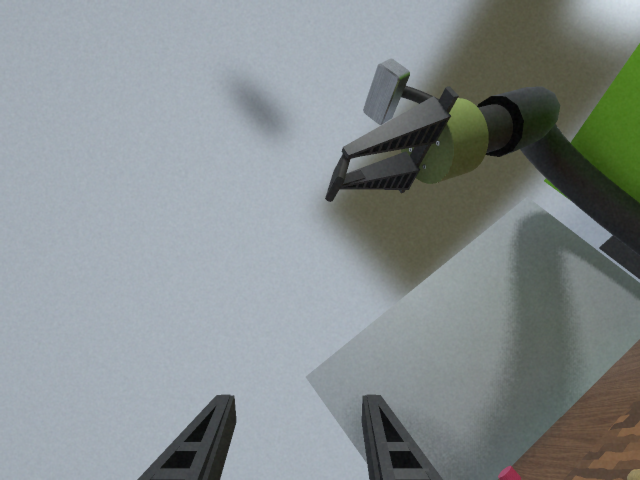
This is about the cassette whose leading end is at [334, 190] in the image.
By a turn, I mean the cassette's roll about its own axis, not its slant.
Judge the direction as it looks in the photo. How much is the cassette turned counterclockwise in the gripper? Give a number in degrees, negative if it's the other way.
-8
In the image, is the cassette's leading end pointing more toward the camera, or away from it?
Toward
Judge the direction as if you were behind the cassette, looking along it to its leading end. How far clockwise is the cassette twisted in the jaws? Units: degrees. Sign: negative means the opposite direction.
-8
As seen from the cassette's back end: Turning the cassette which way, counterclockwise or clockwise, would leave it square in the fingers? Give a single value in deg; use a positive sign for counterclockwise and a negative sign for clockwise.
-8
